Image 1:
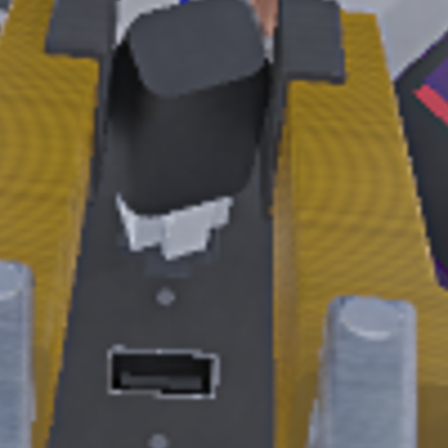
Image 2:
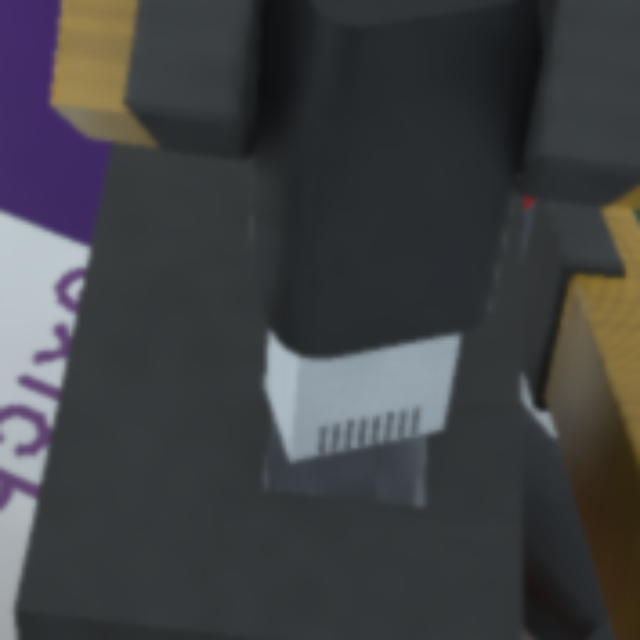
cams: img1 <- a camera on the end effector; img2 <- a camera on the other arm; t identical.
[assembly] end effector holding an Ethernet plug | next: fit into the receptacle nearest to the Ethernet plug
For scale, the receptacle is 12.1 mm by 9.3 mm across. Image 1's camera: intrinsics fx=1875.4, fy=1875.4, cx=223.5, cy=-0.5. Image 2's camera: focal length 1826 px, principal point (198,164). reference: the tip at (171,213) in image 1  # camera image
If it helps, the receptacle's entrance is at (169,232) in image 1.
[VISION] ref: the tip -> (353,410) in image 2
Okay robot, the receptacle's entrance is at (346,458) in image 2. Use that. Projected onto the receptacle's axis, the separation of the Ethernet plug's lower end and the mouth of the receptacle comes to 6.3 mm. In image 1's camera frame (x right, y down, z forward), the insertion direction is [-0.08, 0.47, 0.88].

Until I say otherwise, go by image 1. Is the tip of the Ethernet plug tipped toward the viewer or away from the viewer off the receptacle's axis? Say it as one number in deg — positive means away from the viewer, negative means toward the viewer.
0

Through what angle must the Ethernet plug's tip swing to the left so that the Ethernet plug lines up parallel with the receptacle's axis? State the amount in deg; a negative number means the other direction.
0

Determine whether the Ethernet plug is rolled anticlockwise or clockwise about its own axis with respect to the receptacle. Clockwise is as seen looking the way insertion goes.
Anticlockwise

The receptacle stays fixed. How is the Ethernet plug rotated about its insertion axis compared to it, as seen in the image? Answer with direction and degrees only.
counterclockwise 21 degrees
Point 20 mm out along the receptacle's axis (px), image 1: (178,168)
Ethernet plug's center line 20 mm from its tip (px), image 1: (181,144)
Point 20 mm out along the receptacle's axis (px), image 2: (367,295)
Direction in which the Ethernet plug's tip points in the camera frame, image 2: [-0.01, 0.67, 0.74]
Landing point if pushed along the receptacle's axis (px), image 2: (347,458)
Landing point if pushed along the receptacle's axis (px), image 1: (168,232)
